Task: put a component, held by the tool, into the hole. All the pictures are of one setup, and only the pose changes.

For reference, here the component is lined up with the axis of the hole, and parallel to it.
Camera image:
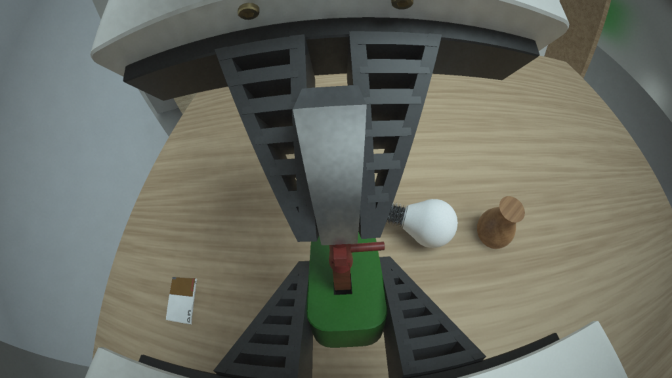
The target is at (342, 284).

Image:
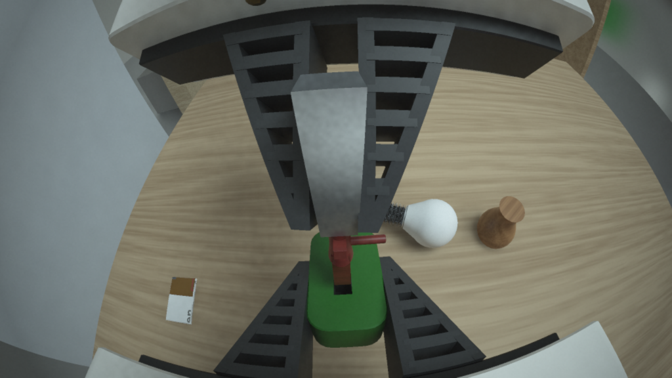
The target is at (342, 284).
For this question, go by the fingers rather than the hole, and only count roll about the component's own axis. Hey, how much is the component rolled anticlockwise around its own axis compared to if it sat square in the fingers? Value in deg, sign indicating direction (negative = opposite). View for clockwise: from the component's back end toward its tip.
7
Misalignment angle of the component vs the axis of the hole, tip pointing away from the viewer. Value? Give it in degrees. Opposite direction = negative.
0
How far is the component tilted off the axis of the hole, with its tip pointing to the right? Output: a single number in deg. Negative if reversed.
0
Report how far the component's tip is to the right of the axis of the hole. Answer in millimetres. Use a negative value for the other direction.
0

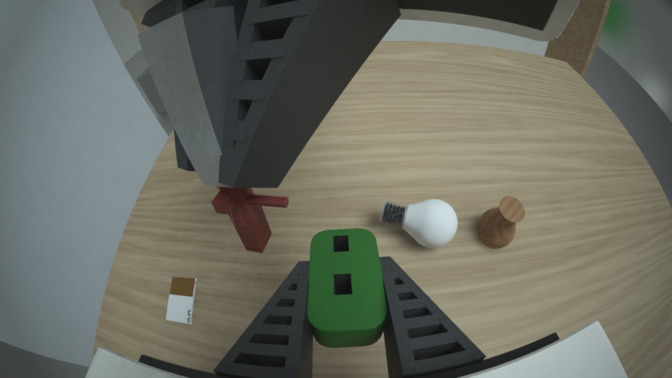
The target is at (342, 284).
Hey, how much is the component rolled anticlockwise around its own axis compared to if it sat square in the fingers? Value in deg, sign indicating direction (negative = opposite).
15
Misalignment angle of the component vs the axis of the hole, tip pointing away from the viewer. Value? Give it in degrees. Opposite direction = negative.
2
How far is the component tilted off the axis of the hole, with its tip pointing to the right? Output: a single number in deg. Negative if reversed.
3
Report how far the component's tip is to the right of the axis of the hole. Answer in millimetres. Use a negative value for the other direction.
-21

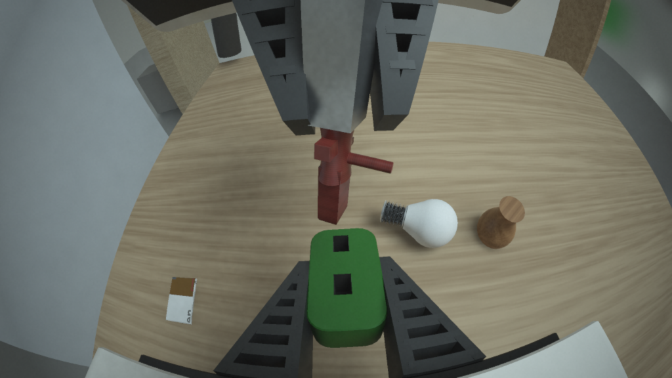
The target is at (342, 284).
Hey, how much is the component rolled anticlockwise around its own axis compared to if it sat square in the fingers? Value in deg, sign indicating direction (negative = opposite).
-22
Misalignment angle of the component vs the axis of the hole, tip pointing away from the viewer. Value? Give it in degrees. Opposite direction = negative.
-1
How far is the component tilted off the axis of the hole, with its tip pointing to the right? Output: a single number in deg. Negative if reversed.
-6
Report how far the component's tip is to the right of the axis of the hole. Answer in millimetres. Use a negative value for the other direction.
-1

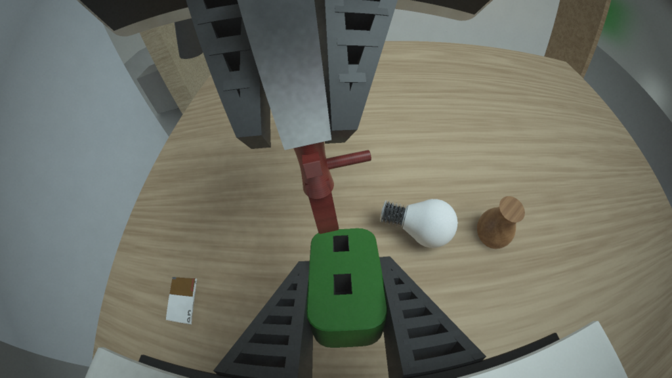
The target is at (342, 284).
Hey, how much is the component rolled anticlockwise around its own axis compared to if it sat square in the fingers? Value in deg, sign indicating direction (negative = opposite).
0
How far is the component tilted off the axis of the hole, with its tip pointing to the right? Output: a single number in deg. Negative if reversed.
6
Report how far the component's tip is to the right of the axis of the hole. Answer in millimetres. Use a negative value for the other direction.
-3

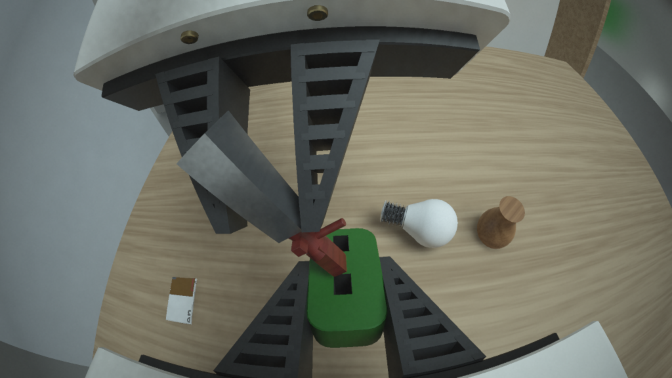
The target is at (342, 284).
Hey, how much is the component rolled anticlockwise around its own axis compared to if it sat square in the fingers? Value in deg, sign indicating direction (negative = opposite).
0
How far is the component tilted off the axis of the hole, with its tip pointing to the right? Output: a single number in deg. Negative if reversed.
32
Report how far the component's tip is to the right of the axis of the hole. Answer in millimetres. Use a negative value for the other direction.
0

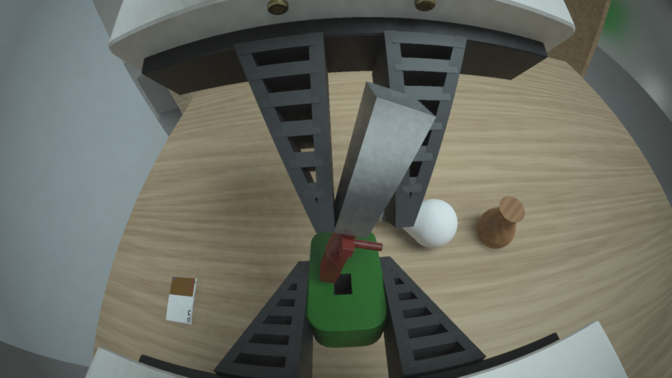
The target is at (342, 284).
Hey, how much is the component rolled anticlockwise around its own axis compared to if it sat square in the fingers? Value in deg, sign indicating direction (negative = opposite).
0
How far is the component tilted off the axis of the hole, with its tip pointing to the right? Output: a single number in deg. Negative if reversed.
-19
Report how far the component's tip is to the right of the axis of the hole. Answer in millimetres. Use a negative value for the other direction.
-5

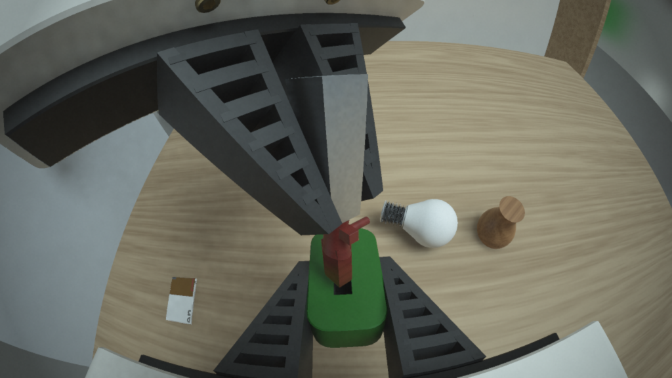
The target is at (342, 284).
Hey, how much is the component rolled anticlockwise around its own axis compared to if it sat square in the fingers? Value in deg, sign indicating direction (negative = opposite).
-8
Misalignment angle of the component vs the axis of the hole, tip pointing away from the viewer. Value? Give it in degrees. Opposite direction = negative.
-10
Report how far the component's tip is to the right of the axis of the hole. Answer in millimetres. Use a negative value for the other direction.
-1
